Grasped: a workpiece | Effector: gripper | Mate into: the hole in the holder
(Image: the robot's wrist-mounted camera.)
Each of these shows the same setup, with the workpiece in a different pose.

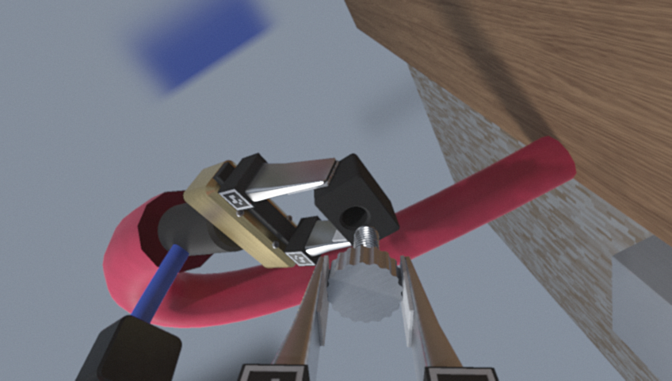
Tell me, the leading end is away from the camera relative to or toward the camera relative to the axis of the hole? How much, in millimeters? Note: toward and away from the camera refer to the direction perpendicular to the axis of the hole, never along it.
2.4 mm away
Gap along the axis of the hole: 11.2 mm

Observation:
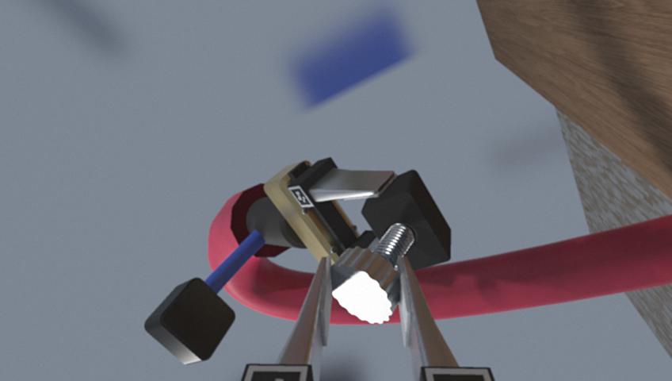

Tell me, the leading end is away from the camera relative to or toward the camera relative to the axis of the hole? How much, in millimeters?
4.7 mm toward
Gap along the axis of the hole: 3.5 mm

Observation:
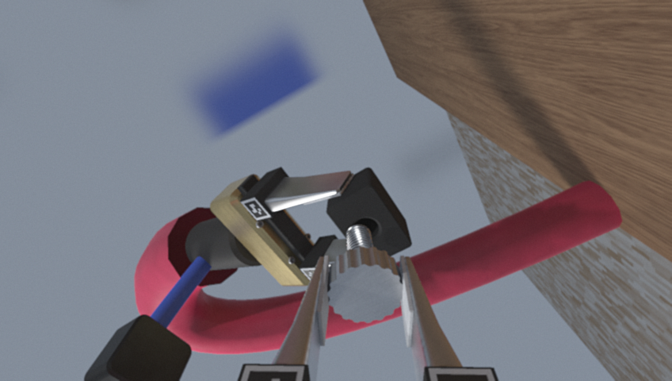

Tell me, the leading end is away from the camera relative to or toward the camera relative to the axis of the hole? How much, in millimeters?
3.6 mm toward
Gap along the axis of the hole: 8.5 mm

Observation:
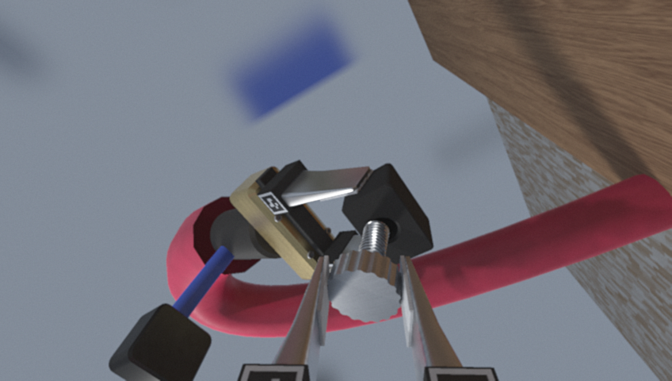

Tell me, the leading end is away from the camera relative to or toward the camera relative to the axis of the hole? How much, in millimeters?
0.9 mm toward
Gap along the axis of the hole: 0.8 mm

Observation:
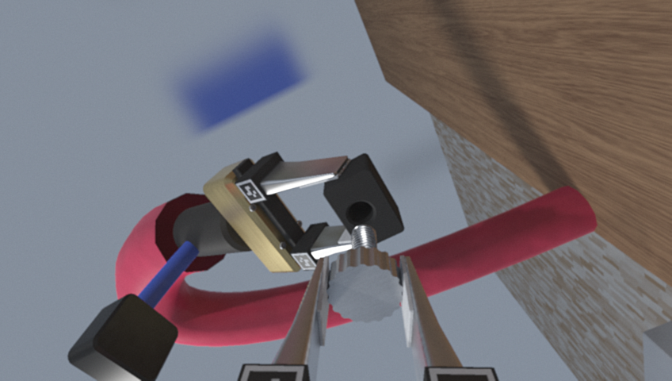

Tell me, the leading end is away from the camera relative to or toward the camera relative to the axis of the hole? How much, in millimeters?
2.0 mm away
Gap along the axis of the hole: 15.8 mm
